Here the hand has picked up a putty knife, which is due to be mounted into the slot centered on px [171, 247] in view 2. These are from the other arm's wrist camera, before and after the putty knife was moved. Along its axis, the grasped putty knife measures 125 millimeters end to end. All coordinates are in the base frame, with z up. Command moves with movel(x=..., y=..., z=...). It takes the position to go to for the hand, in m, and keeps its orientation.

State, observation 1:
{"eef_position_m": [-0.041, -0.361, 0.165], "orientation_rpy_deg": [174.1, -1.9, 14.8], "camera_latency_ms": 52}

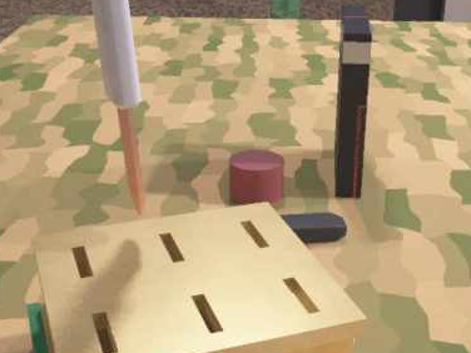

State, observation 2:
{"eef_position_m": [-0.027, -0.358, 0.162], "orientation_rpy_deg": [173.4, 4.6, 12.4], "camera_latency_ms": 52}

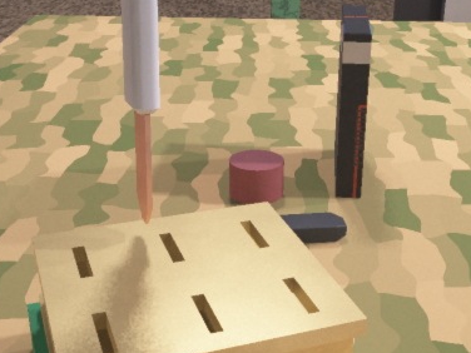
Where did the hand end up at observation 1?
[-0.041, -0.361, 0.165]
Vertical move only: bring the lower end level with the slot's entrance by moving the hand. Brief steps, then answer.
Now at [-0.027, -0.358, 0.162]
Move by [0.000, 0.000, -0.007]
x: -0.027 + 0.000 = -0.027
y: -0.358 + 0.000 = -0.358
z: 0.162 - 0.007 = 0.155
So: movel(x=-0.027, y=-0.358, z=0.155)
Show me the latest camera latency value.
52 ms
